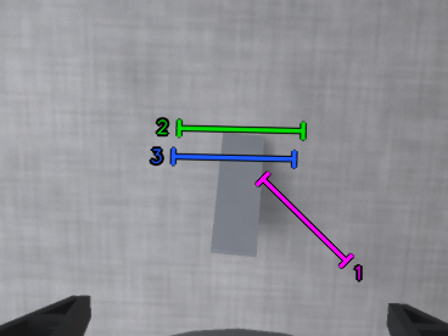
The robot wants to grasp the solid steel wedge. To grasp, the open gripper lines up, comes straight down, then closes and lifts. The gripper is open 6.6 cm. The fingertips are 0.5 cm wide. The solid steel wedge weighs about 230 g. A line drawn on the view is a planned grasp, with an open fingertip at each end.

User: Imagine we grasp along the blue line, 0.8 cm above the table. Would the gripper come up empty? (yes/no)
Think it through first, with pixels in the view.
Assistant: Open fingertips: (173, 156) and (294, 159)
Way in: clear.
The fingers overlap it by 0.9 cm from their tips.
Width at the pads: 2.2 cm
Once gripped, the pads press on it head-on.
Weight: about 230 g
Center of mass: (237, 200), 2.1 cm horizontally from the middle of where it's gripped
The pads can hold that.
Answer: no
